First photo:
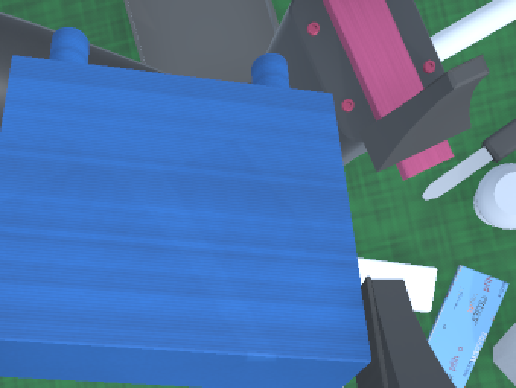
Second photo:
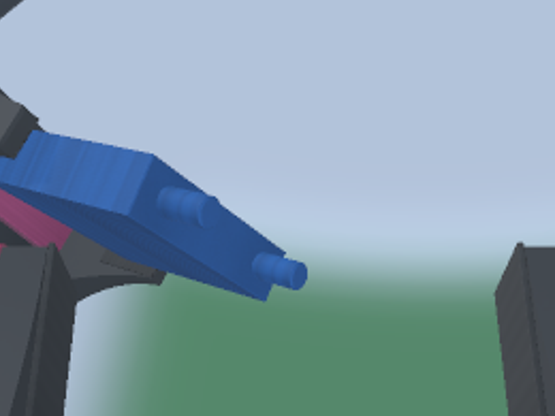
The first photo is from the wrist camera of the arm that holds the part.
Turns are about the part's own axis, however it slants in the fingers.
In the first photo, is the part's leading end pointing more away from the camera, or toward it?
Away

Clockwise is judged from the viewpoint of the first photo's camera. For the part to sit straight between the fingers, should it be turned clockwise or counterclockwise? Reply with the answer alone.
Counterclockwise

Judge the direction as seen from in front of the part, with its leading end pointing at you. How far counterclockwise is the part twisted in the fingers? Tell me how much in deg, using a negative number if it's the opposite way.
9

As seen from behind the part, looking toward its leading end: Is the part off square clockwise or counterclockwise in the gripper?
Clockwise

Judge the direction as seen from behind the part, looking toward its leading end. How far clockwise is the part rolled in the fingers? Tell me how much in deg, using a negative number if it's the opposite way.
9
